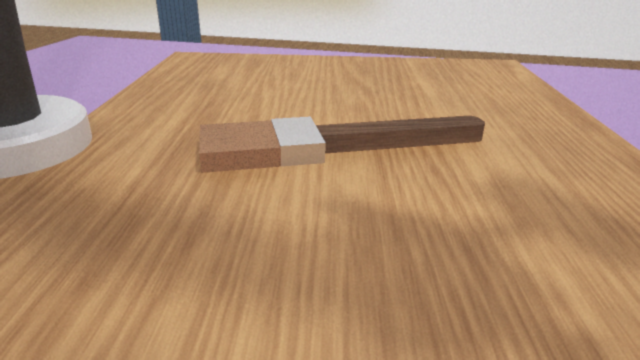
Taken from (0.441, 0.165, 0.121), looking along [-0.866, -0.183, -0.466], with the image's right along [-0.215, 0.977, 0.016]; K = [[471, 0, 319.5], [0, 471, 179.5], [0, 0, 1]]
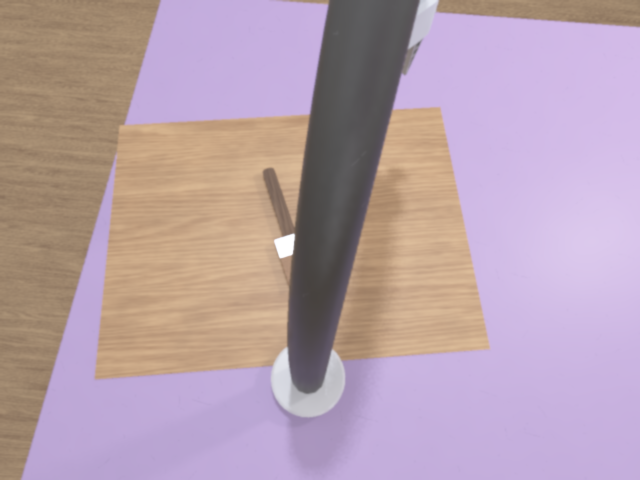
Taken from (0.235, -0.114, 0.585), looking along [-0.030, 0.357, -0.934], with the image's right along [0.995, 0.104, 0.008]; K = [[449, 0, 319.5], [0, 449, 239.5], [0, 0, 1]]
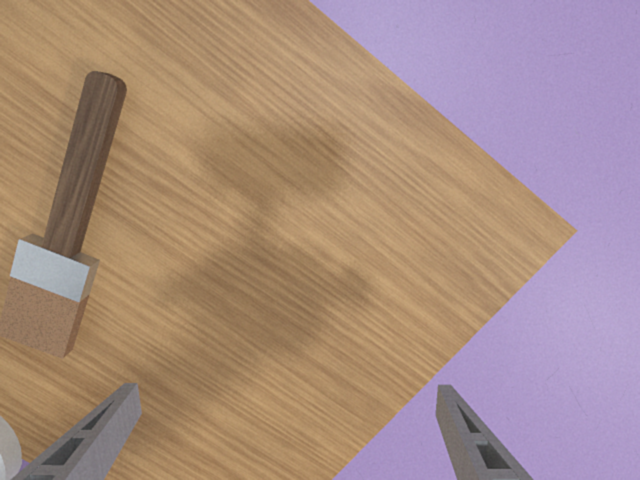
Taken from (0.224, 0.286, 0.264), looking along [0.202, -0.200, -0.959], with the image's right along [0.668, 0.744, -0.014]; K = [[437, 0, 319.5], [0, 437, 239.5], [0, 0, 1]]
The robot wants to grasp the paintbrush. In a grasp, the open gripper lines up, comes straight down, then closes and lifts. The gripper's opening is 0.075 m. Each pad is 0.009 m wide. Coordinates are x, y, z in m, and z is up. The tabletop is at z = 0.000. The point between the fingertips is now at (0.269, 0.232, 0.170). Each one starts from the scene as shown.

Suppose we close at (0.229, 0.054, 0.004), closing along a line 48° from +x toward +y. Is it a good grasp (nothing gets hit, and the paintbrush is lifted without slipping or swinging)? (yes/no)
no

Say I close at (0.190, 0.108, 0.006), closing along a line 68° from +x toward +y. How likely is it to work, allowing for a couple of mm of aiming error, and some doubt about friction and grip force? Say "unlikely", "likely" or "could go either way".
unlikely

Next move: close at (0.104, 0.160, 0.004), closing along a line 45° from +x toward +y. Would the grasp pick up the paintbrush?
No

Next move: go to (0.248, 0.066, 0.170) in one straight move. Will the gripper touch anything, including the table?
No

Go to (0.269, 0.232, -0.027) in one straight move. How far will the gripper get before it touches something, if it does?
About 0.170 m

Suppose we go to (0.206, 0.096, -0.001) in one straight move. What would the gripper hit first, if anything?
The paintbrush

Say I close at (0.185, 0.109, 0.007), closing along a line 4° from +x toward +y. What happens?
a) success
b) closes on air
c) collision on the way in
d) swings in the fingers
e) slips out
a

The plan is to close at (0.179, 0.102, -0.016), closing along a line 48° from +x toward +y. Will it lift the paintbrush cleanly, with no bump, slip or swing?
No.

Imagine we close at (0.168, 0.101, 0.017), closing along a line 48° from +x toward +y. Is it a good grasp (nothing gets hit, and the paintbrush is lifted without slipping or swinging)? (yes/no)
no

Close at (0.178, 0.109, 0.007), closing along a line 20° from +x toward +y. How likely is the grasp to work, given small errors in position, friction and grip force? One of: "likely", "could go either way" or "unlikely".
likely
